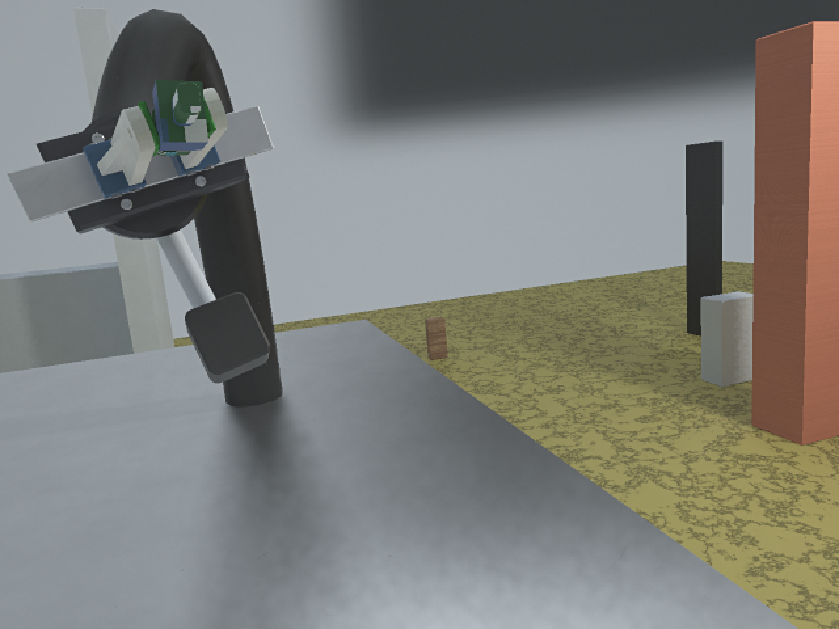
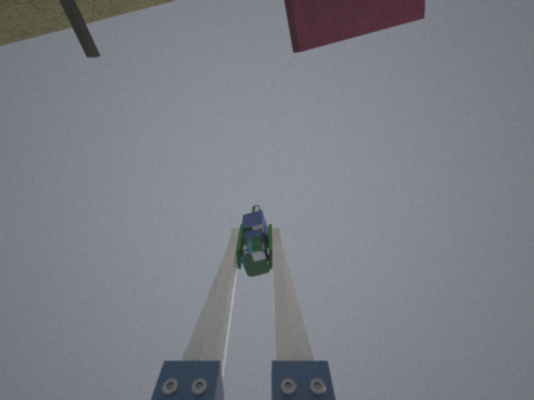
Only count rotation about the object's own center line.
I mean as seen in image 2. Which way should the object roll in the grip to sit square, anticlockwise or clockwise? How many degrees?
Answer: Clockwise, 16°

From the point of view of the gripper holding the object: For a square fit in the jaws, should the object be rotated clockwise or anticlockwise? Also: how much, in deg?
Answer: Clockwise, 16°

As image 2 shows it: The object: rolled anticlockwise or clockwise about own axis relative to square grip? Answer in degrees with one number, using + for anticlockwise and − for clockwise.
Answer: 16

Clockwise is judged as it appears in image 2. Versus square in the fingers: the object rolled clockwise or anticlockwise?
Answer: Anticlockwise
